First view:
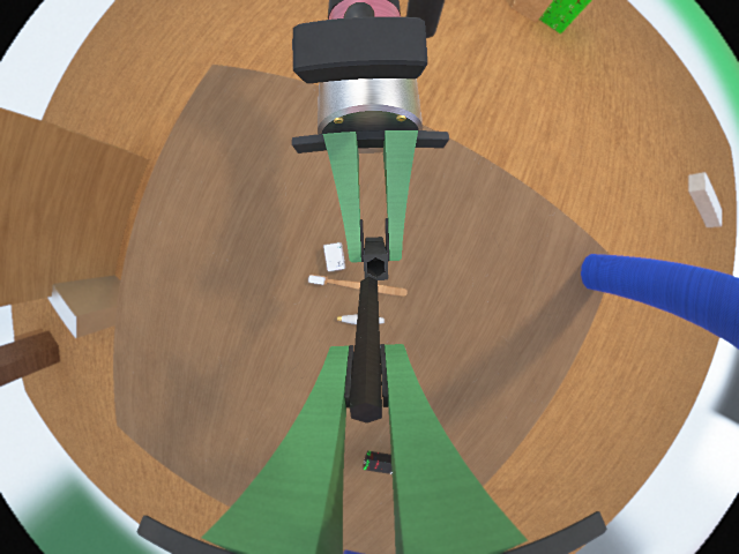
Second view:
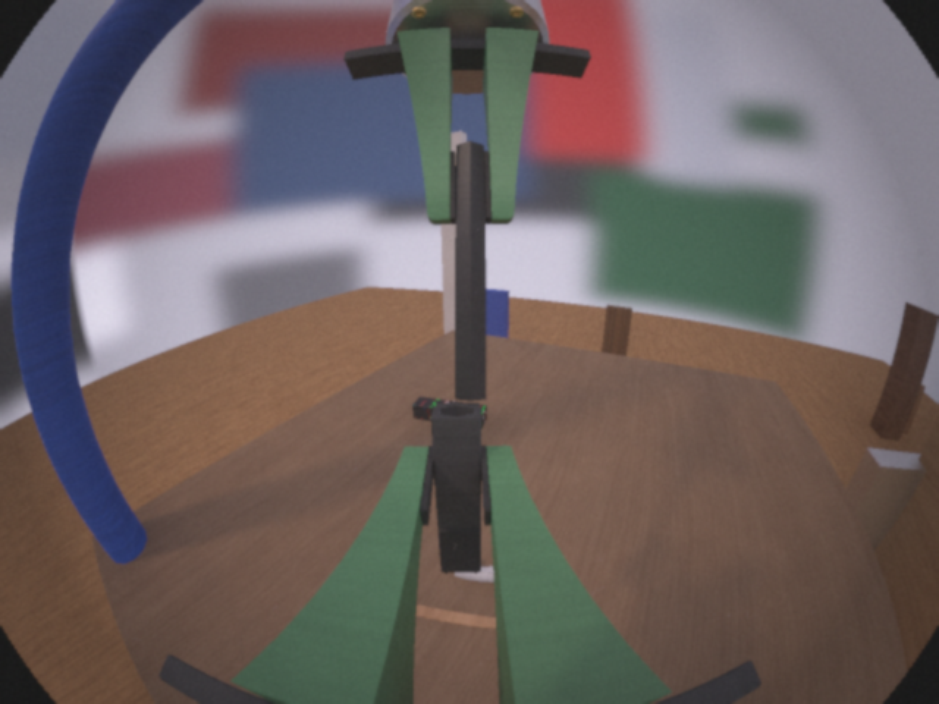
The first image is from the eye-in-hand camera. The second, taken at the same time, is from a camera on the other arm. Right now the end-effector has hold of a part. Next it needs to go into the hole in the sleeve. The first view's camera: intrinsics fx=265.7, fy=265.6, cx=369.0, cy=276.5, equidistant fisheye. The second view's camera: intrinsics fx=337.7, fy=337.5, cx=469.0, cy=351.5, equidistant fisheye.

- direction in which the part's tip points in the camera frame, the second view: [0.00, 1.00, 0.02]
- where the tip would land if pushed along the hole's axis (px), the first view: x=369, y=284

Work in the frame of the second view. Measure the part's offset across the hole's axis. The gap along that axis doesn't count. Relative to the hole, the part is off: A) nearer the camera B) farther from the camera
B

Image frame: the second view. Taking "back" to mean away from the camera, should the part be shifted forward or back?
forward
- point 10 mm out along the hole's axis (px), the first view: x=376, y=273
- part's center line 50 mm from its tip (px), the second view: x=470, y=235
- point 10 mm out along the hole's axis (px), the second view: x=455, y=374
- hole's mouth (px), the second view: x=456, y=410
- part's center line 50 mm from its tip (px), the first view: x=367, y=344
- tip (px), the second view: x=470, y=398
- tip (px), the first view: x=369, y=285

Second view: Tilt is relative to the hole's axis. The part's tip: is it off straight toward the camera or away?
Toward, by 6°.

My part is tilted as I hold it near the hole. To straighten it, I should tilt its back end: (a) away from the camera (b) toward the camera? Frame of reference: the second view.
b
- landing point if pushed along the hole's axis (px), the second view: x=470, y=400
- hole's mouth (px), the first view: x=376, y=267
